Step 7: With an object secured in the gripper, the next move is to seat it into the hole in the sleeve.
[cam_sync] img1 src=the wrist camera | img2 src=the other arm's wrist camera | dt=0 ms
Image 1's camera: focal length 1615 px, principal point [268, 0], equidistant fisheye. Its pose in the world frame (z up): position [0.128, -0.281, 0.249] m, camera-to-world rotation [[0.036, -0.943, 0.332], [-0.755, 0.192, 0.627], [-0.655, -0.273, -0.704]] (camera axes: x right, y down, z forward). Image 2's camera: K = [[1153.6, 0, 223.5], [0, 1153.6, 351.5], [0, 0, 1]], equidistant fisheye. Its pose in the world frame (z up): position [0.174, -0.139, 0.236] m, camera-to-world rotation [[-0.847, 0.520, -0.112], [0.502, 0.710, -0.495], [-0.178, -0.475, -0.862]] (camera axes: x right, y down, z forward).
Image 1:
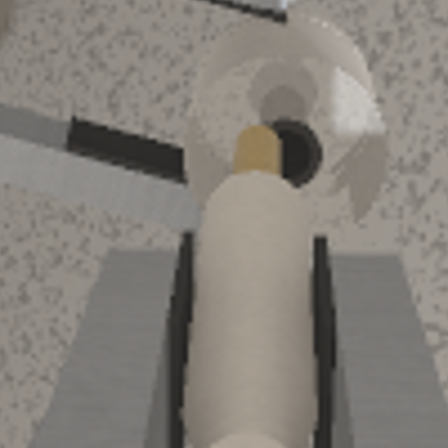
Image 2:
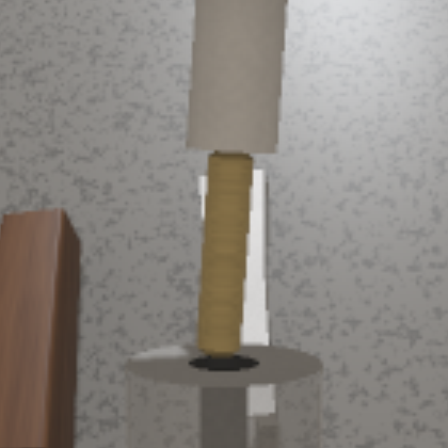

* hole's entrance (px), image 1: [285, 154]
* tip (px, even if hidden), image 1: [257, 144]
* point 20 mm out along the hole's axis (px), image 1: [288, 223]
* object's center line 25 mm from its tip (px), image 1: [254, 254]
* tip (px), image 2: [217, 353]
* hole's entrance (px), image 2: [223, 363]
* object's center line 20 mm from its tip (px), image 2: [233, 128]
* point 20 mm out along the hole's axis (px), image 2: [223, 143]
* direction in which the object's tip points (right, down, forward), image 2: [-0.07, 0.98, 0.20]
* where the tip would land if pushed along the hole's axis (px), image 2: [217, 370]
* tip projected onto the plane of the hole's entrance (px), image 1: [257, 140]
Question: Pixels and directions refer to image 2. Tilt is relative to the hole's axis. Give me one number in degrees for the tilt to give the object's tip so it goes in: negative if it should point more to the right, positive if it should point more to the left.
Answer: -4°
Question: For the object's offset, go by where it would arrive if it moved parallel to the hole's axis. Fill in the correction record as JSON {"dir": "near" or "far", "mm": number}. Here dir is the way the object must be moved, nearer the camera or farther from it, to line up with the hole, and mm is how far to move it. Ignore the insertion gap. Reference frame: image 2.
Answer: {"dir": "far", "mm": 3}
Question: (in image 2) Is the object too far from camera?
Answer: No
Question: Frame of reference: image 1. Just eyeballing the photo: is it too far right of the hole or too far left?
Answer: It's too far left.
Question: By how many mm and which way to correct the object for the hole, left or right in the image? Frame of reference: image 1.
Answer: 2 mm right
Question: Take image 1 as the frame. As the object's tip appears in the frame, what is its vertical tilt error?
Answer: Tip tilted up
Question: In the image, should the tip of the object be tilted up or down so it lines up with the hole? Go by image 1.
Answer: down
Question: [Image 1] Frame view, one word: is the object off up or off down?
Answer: up
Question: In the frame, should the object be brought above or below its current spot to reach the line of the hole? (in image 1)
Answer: Below
